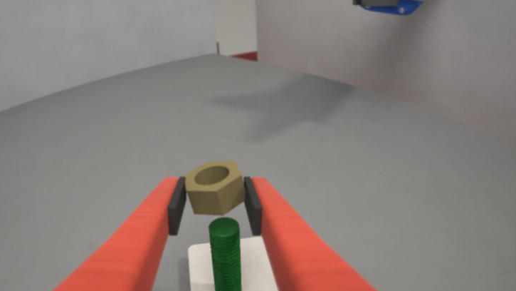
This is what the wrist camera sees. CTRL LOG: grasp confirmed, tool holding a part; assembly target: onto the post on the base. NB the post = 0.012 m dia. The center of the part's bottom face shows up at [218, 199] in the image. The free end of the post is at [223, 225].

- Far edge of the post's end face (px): [223, 216]
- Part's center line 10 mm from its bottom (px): [211, 175]
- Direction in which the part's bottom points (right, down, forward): [0.23, 0.82, 0.53]
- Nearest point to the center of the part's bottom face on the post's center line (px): [222, 201]
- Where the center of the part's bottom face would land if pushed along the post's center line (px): [220, 223]
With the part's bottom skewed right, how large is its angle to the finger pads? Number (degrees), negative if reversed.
13
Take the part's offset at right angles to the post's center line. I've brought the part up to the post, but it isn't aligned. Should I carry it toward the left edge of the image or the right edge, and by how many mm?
The right edge, 1.3 mm
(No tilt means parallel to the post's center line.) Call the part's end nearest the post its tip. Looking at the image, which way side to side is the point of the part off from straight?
Right
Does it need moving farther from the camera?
No.
